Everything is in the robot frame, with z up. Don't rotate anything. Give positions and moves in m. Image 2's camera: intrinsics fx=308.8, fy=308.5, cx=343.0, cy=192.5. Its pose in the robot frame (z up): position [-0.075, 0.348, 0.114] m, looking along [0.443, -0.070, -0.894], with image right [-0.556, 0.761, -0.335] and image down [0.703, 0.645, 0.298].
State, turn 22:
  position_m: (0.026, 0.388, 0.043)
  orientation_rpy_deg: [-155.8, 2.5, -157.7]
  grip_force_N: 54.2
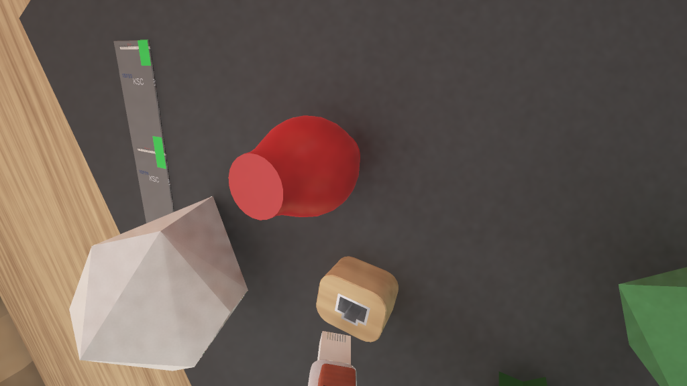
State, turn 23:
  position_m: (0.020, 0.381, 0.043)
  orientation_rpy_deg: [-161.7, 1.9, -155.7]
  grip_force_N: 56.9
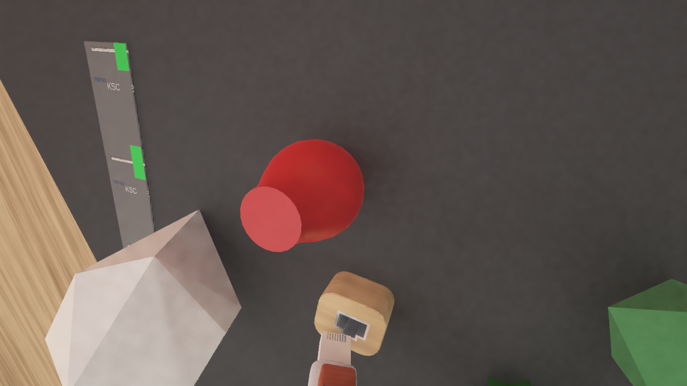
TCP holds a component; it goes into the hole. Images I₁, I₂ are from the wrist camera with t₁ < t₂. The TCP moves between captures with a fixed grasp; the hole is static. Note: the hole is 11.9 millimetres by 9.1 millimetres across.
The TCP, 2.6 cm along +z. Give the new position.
(0.020, 0.381, 0.069)

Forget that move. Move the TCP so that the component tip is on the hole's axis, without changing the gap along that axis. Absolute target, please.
(0.013, 0.383, 0.043)

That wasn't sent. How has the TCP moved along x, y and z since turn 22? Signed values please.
(-0.006, -0.007, 0.000)
